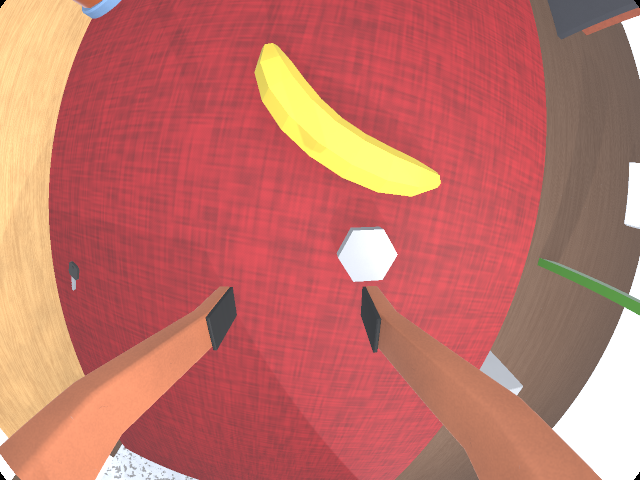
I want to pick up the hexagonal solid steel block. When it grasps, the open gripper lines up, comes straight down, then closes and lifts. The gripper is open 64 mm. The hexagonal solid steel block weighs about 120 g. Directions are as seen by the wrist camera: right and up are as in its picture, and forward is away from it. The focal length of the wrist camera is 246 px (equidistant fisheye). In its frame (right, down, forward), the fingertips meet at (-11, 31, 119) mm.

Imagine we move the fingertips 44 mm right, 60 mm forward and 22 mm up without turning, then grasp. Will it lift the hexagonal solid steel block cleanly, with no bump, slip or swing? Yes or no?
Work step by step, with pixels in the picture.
Open fingertips: (321, 252) and (405, 250)
Their height above the table: 8 mm
Way in: clear.
The fingers overlap it by 5 mm from their tips.
Width at the pads: 43 mm
Once gripped, the pads press on it head-on.
Weight: about 120 g
Center of mass: (366, 253), 2 mm horizontally from the middle of where it's gripped
The pads can hold that.
Answer: Yes
